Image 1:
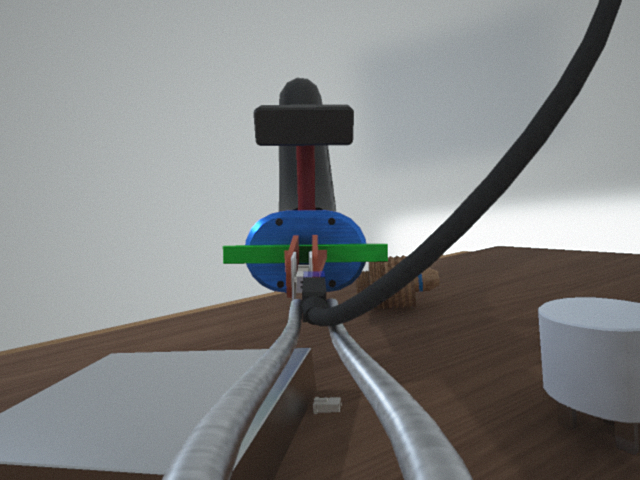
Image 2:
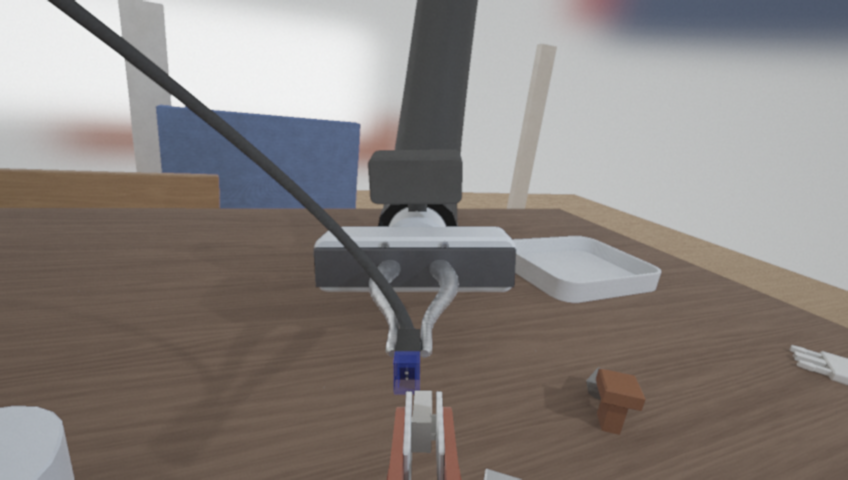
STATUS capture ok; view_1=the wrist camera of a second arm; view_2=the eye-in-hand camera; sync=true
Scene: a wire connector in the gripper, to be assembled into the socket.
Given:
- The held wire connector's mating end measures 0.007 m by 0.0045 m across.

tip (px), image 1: [301, 284]
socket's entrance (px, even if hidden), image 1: [314, 284]
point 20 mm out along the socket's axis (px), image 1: [313, 269]
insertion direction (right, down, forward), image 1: [0.02, 0.20, -0.98]
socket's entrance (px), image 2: [406, 378]
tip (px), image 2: [423, 401]
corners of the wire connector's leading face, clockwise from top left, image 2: [415, 390], [431, 390], [431, 412], [415, 412]
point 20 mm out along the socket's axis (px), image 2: [403, 423]
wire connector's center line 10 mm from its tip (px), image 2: [421, 425]
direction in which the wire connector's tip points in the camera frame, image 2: [0.04, -0.22, 0.97]
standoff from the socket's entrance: 0.73 cm
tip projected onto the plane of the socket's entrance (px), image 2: [423, 386]
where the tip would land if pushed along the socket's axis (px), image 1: [301, 290]

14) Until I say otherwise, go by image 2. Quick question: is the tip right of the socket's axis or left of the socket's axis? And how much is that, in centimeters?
right, 0.50 cm

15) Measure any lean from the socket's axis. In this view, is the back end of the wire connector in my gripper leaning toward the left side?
Yes

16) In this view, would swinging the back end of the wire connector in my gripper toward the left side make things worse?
Yes

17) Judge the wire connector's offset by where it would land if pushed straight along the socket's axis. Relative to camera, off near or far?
Far

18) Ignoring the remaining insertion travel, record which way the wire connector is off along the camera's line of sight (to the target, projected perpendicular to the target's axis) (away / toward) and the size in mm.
Away, 2.4 mm

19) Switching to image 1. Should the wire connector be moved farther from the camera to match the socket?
No

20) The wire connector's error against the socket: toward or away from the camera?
Away

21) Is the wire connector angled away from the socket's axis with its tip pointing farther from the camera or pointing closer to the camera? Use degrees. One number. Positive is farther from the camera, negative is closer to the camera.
0

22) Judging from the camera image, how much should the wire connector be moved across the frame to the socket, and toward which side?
4.8 mm toward the right
